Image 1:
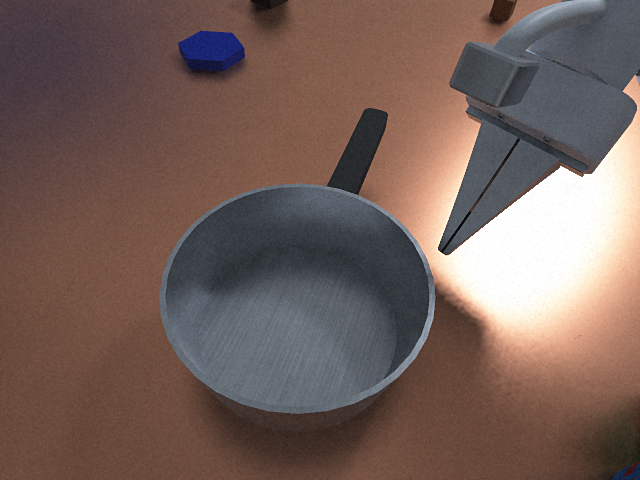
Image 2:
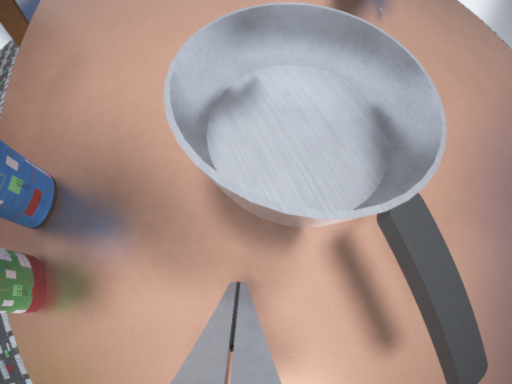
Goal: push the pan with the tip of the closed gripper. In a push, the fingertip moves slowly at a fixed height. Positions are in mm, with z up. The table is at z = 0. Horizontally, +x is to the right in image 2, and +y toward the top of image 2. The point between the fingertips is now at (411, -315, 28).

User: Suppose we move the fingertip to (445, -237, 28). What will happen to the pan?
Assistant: It slides along with almost no turn.

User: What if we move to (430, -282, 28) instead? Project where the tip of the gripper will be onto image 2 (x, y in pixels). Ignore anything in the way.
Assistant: (276, 221)
